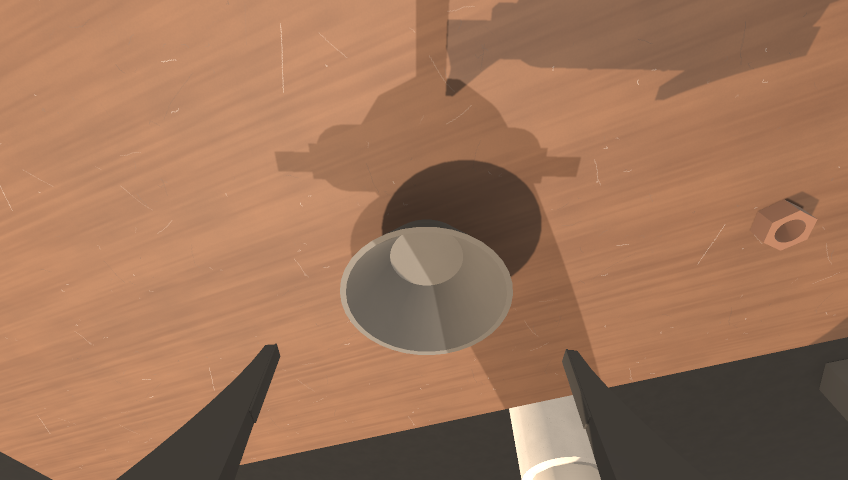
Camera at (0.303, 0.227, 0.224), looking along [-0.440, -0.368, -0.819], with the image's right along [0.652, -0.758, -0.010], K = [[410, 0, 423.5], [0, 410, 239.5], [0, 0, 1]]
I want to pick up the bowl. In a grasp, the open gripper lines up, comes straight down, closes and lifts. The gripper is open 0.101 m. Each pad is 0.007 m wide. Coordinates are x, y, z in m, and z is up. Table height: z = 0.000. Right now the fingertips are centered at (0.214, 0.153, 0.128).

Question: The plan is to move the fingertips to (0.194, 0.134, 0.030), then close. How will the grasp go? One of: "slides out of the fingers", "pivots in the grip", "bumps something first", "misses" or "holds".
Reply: holds

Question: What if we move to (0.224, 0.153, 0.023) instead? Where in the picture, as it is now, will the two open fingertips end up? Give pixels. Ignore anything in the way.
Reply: (345, 189) and (528, 193)

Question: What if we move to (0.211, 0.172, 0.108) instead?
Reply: (245, 288) and (511, 293)

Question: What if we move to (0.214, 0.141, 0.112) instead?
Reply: (317, 331) and (571, 336)

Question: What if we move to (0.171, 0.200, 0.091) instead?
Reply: (158, 284) and (392, 288)

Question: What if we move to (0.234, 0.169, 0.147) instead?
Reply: (241, 344) and (604, 351)

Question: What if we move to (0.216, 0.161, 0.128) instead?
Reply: (261, 335) and (554, 341)

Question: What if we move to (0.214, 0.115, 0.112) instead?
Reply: (369, 360) and (610, 364)
